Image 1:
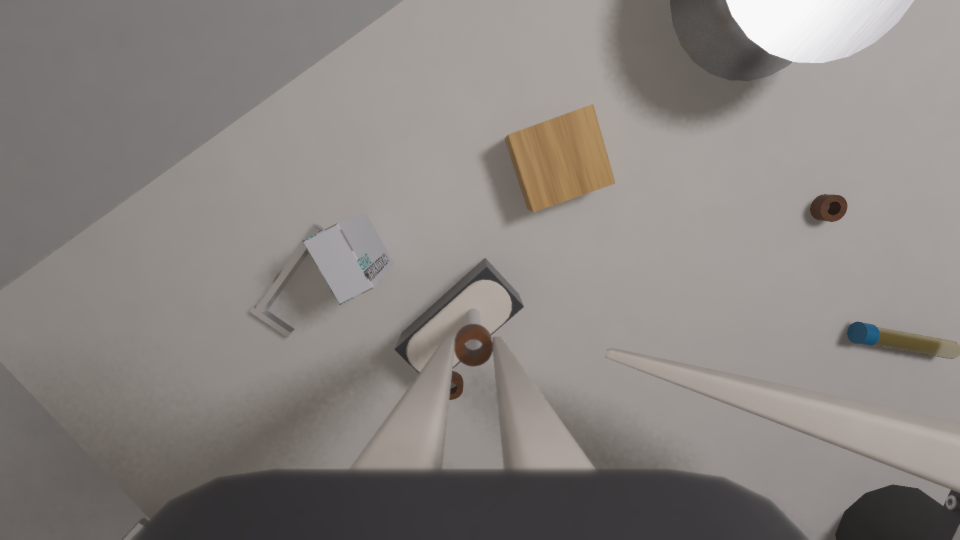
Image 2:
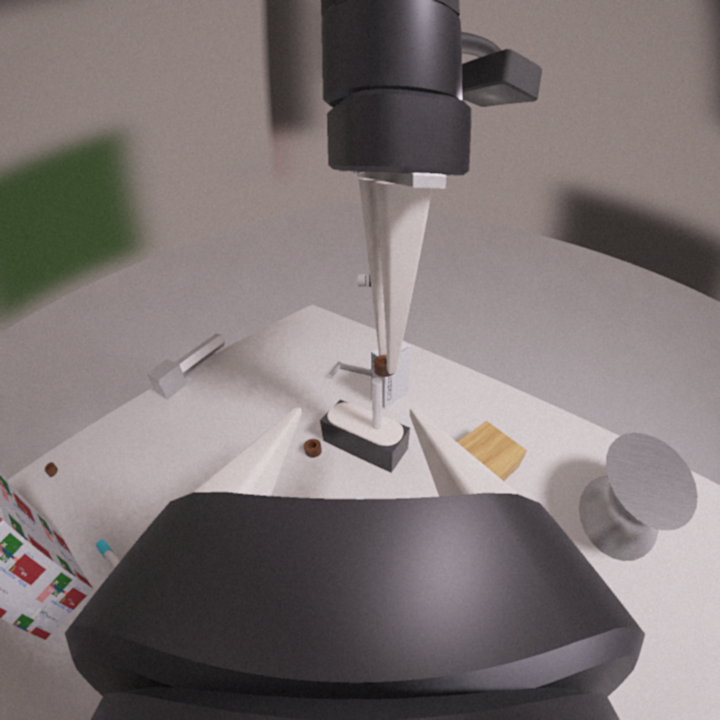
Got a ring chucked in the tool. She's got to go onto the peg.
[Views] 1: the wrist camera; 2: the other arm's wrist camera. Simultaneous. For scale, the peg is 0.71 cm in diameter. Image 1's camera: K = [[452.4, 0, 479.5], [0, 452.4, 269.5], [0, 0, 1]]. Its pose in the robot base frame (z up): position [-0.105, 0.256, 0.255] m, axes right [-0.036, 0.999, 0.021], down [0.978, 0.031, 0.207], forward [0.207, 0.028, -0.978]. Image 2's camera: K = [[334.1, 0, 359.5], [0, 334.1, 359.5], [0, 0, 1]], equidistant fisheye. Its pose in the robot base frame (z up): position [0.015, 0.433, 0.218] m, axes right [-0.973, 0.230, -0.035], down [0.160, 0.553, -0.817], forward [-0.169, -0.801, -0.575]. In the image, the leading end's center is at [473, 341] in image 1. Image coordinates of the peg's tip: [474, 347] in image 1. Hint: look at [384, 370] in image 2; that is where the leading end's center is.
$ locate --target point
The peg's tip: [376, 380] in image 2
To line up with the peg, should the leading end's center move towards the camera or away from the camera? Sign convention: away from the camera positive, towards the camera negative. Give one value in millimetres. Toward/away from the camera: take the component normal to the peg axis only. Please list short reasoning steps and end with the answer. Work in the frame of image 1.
Image 1: leading end at [473, 341], peg at [474, 347]
Image 2: leading end at [384, 370], peg at [376, 380]
Let g be the gap along the axis, d the offset away from image 1's camera, and s the offset to the right in image 1
s ≈ -0.2 mm
In image 1 it looks -2.6 mm out along the axis: 0.37 g + 0.93 d = -2.6
In image 2 it looks 6.9 mm out along the axis: 0.78 g - 0.2 d - 0.59 s = 6.9
Solving: g = 7.2 mm, d = -5.7 mm
So: 5.7
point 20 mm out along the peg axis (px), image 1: [474, 367]
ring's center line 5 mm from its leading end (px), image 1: [473, 345]
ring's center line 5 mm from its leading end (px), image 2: [384, 364]
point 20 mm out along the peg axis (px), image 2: [376, 357]
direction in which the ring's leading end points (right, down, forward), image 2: [0.03, 0.82, 0.58]
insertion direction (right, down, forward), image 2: [0.03, 0.82, 0.58]
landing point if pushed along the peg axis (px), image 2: [384, 379]
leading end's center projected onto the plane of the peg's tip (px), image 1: [473, 334]
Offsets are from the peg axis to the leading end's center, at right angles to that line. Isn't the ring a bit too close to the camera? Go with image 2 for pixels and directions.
No
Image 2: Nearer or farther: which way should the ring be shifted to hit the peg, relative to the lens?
Nearer
